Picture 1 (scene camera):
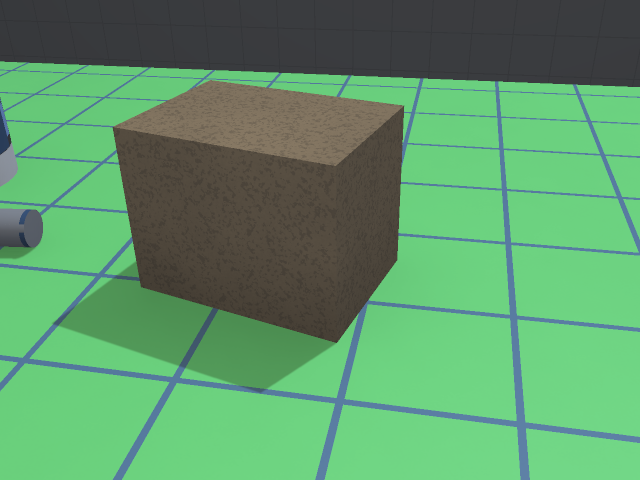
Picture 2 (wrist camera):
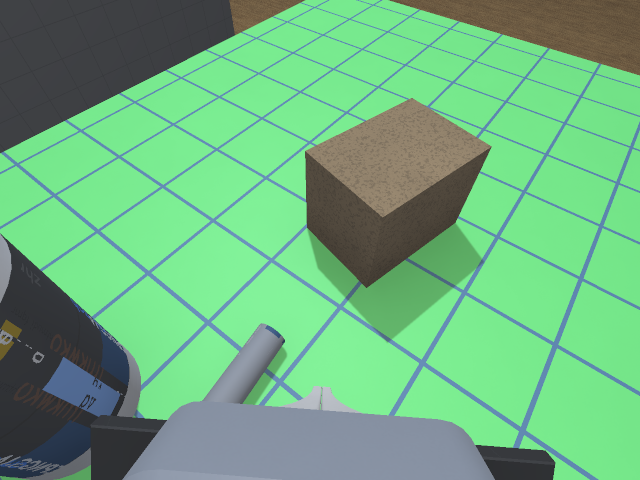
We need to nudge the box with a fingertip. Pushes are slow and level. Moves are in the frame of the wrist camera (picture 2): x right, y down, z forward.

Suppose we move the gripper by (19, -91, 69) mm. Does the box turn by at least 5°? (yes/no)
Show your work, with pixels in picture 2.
The push goes from (321, 392) to (352, 196).
In picture 2, it goes mostly up.
The center of mass is at (389, 191). Projected to the push's height, it's at (388, 196).
The push's line passes left of the center of mass.
Pushing up, left of the center of mass, turns it clockwise.
Answer: yes

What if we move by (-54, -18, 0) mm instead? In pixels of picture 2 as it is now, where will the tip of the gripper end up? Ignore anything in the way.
(193, 349)

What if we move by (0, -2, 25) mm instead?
(321, 367)

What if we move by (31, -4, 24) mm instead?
(384, 362)
